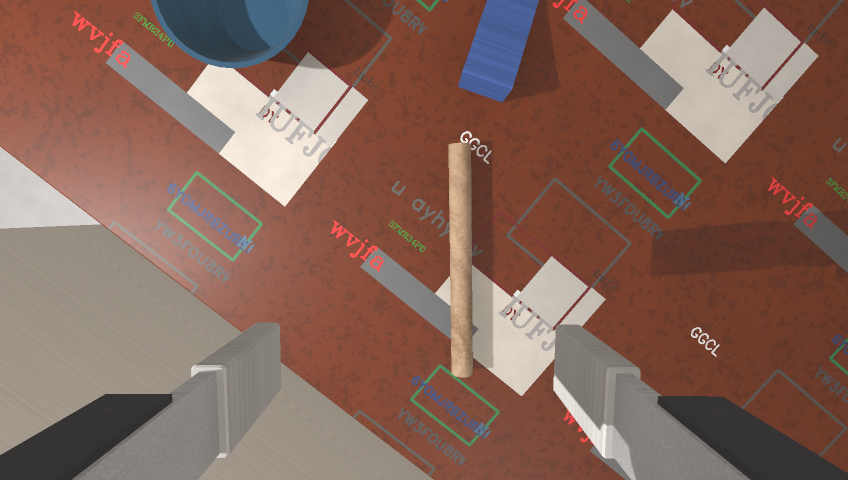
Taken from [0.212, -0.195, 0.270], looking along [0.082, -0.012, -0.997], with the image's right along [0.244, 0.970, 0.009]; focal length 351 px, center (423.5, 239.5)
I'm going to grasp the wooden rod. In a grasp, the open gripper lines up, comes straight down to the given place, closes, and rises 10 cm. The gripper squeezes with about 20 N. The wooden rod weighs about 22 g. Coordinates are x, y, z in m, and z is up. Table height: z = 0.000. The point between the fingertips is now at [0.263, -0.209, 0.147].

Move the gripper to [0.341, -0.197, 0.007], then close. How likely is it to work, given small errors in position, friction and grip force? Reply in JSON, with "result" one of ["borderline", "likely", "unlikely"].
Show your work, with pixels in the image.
Open fingertips: [394, 372] and [522, 372]
Their height above the table: 0.007 m
Way in: clear.
The fingers overlap it by 0.009 m from their tips.
Width at the pads: 0.016 m
Once gripped, the pads press on it head-on.
Weight: about 22 g
Center of mass: [460, 261], 0.082 m horizontally from the middle of where it's gripped
The pads can hold that.
Answer: {"result": "likely"}

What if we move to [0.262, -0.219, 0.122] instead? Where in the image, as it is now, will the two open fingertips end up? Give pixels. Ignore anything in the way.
[281, 334] and [510, 335]

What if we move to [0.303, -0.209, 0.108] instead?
[336, 401] and [541, 402]

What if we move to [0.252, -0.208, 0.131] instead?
[290, 314] and [536, 315]

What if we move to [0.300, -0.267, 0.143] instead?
[165, 478] and [423, 478]

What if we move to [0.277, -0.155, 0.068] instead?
[429, 301] and [598, 302]

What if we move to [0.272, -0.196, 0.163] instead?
[306, 394] and [617, 395]

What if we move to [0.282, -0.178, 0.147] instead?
[377, 384] and [647, 385]

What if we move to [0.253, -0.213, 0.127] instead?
[283, 315] and [521, 316]
